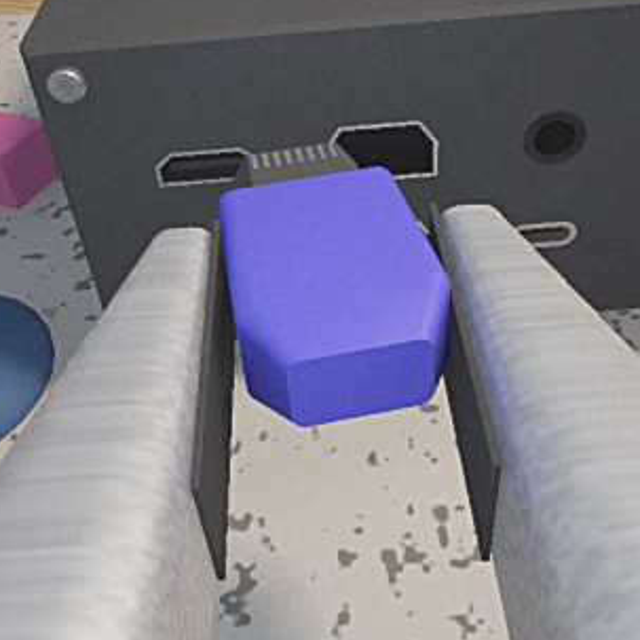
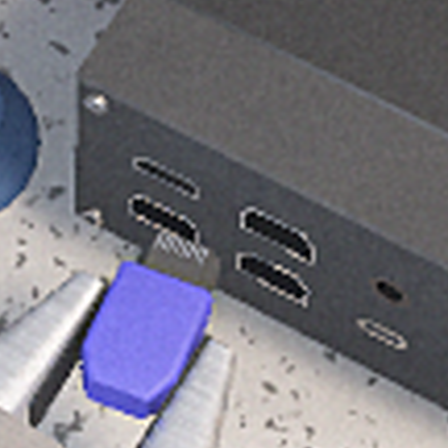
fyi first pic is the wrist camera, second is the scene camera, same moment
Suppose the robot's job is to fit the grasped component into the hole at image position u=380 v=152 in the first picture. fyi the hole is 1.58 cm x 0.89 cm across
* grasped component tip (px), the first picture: (294, 178)
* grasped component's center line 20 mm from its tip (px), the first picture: (324, 270)
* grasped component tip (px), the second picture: (183, 250)
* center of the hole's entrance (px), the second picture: (277, 233)
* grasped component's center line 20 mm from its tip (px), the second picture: (148, 330)
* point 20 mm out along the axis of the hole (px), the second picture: (229, 310)
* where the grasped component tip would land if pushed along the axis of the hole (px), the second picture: (226, 184)
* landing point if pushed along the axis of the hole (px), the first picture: (291, 105)
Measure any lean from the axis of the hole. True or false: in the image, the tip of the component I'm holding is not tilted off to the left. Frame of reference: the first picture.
False
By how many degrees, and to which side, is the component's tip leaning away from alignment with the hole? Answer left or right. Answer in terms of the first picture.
8.7 degrees, left
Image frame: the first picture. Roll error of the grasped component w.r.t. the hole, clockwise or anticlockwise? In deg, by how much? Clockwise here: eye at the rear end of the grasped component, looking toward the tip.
0.0°
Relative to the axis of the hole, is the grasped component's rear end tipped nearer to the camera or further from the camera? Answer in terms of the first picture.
nearer
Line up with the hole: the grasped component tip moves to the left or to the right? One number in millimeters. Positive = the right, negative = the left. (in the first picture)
11.8
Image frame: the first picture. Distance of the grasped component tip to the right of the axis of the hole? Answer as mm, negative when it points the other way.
-11.8
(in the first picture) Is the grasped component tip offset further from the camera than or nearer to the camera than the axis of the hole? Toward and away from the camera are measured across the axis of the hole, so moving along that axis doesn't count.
nearer
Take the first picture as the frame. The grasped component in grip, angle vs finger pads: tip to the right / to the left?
left
